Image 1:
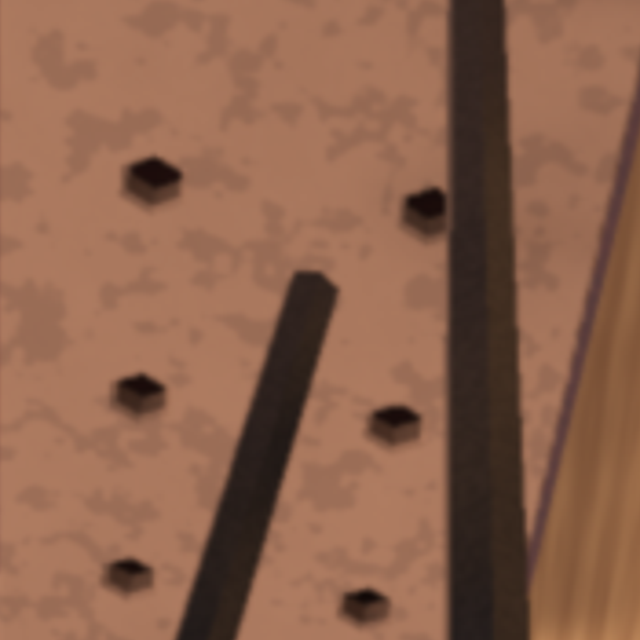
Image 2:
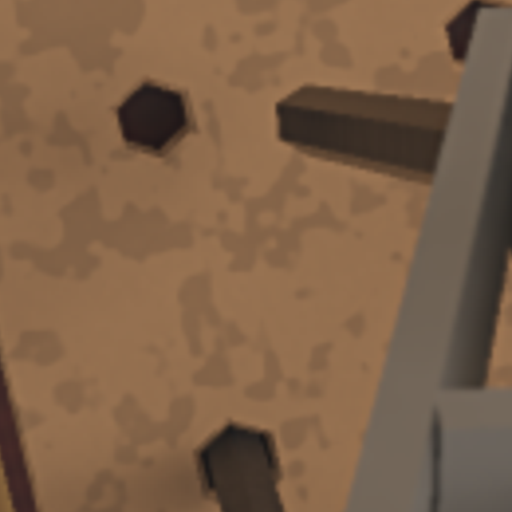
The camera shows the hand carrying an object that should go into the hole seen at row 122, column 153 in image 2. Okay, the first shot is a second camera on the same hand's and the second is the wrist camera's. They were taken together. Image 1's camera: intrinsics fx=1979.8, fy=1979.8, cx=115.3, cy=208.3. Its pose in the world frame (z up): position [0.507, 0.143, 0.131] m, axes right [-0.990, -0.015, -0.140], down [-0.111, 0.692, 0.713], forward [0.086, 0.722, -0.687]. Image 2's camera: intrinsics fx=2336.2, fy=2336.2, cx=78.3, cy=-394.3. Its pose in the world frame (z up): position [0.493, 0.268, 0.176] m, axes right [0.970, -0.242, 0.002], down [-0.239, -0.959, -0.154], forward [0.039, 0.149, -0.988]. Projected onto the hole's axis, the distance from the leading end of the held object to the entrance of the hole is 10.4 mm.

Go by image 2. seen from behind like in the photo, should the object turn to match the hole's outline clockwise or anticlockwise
anticlockwise

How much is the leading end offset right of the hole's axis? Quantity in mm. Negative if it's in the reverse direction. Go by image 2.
+8.6

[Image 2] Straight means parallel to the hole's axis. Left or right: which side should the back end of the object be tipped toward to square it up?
Left

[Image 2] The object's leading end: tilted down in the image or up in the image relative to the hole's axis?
Down

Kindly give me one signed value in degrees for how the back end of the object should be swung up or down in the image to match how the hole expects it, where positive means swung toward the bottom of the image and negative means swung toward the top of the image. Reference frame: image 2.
+10°

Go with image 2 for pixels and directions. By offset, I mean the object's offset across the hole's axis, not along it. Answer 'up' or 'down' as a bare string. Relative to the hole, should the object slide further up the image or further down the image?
down

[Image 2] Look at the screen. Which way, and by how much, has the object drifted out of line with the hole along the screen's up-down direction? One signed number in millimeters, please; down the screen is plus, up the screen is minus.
-2.4 mm
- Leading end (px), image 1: (313, 286)
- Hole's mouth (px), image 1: (432, 215)
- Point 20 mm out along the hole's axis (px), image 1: (429, 381)
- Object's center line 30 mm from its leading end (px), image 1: (215, 605)
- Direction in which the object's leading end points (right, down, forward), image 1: [0.28, -0.68, 0.68]
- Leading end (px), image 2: (305, 119)
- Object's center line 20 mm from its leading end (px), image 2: (397, 136)
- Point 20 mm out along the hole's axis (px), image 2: (179, 200)
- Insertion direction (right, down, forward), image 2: [-0.04, 0.00, 1.00]
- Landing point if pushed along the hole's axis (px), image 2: (283, 85)
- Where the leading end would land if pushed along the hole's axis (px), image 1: (320, 205)
